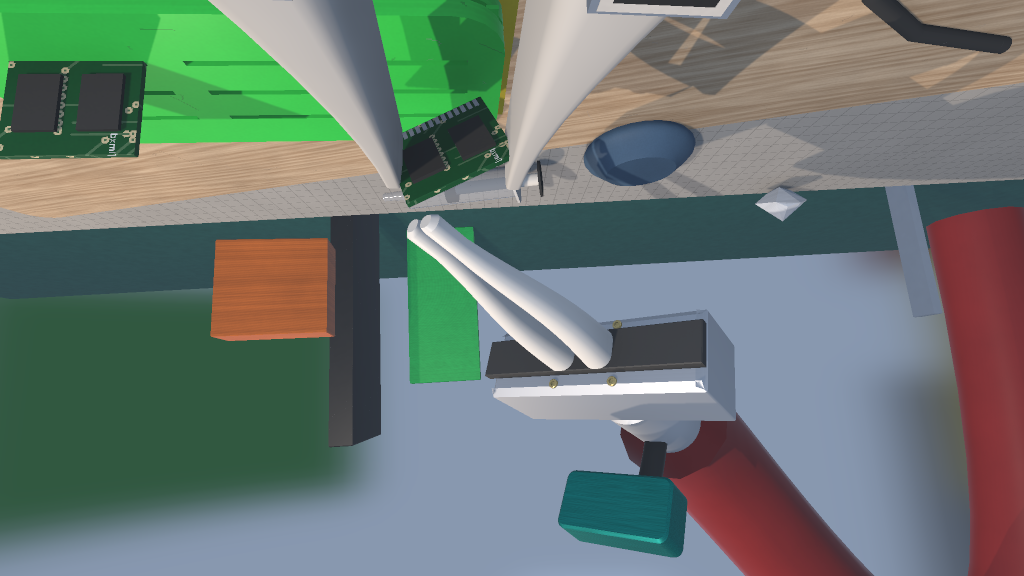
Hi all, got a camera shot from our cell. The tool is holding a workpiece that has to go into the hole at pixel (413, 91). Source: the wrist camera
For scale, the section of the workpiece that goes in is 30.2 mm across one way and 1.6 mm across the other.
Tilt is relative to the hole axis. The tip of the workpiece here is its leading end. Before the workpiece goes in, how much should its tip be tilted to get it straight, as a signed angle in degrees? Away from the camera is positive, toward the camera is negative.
-33°

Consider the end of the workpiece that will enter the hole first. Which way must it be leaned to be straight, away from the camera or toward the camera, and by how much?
Toward the camera, 33°

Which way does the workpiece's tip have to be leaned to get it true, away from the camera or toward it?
Toward

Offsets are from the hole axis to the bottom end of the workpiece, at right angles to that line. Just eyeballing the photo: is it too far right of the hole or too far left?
It's too far right.

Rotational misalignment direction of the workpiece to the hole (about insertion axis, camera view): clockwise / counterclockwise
counterclockwise

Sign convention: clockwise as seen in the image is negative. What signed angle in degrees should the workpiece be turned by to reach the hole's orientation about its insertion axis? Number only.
-15

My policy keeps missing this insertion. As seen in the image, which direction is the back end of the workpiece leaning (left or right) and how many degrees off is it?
Right, 12 degrees

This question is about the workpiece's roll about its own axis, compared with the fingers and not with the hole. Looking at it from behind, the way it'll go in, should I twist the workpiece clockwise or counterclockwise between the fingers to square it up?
clockwise

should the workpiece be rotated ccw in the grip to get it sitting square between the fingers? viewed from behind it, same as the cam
no

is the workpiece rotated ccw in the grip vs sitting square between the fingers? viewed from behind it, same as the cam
yes

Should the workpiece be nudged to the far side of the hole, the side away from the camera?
No
